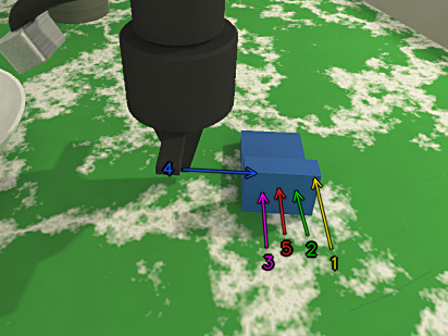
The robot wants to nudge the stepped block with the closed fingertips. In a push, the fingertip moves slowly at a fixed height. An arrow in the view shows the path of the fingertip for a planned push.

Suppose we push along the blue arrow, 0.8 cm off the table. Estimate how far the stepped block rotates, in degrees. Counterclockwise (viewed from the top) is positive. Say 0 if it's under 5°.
0

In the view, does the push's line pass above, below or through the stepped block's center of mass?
Through it

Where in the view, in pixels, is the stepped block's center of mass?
(274, 171)

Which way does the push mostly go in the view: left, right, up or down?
right

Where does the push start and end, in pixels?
From (183, 169) to (255, 173)
